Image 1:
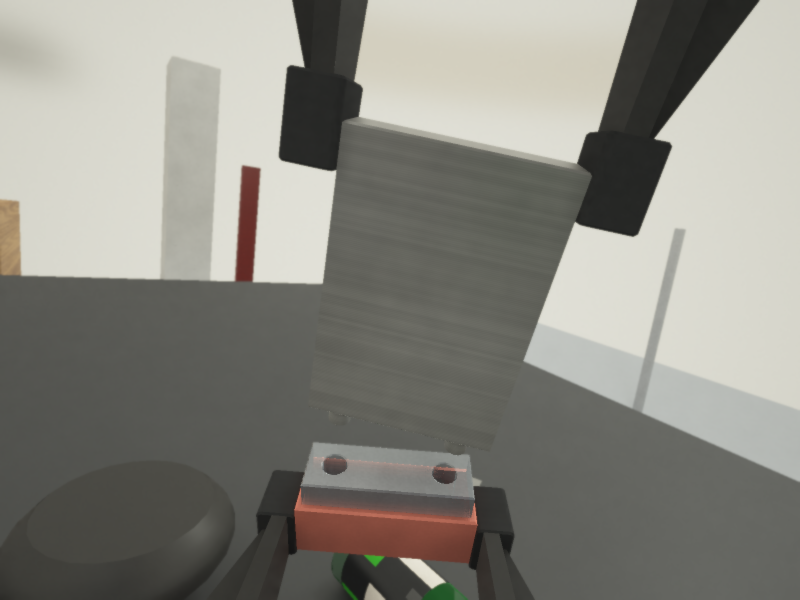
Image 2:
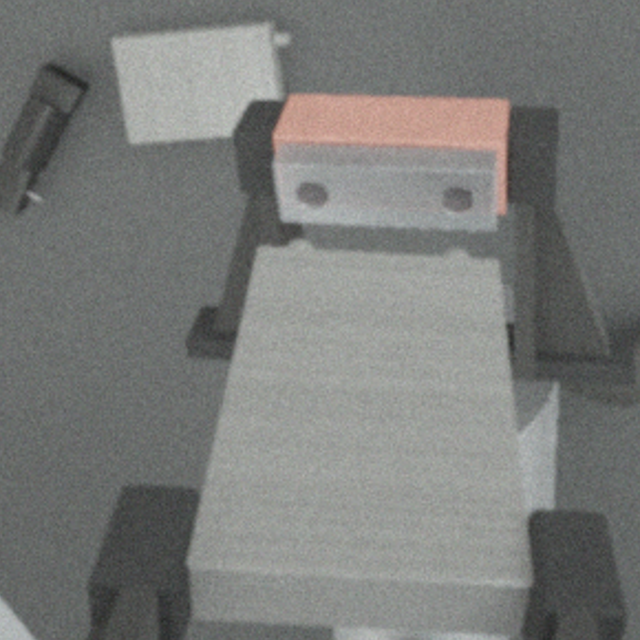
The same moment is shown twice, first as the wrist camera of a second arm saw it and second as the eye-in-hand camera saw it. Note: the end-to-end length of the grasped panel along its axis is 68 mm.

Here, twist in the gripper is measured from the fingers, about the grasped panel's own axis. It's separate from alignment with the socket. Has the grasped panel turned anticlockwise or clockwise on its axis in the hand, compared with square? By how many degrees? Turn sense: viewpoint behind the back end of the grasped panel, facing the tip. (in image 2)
0.0 deg
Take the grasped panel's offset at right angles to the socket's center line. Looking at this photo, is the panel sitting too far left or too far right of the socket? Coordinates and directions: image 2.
It's sitting too far right.
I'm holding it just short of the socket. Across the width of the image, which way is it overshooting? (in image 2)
To the right.
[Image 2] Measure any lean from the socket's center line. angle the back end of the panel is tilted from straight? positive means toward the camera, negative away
+3.2°
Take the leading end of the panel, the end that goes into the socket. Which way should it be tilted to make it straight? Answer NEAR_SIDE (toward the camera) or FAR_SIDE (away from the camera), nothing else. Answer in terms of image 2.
NEAR_SIDE
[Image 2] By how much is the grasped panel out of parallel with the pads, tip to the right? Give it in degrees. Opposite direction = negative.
-0.3
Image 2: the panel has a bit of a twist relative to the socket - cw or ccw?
cw
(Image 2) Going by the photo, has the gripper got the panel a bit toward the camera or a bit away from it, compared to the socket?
A bit away from the camera, 1.6 mm.
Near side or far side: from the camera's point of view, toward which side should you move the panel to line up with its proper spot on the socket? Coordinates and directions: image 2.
Near side
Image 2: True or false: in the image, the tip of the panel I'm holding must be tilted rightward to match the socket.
True
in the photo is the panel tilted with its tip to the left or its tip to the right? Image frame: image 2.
left
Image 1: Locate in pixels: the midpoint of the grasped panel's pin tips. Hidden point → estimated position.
[396, 434]
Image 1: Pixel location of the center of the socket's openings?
[389, 468]
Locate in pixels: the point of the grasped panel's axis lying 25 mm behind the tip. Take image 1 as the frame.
[416, 348]
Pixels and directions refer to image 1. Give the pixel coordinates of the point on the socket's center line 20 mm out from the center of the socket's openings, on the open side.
[394, 409]
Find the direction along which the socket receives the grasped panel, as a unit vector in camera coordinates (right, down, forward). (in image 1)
[-0.07, 0.88, 0.47]
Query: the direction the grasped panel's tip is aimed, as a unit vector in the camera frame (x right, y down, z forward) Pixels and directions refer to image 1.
[-0.18, 0.88, 0.44]
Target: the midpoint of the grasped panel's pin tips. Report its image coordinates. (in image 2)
[378, 253]
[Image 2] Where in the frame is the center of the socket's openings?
[384, 198]
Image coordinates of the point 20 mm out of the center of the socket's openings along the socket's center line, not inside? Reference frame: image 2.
[367, 266]
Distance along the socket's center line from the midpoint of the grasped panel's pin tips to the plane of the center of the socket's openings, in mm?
14.1 mm
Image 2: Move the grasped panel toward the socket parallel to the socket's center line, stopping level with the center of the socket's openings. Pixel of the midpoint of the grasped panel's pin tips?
[389, 206]
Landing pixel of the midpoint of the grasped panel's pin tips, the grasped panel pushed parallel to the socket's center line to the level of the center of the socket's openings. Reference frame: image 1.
[392, 474]
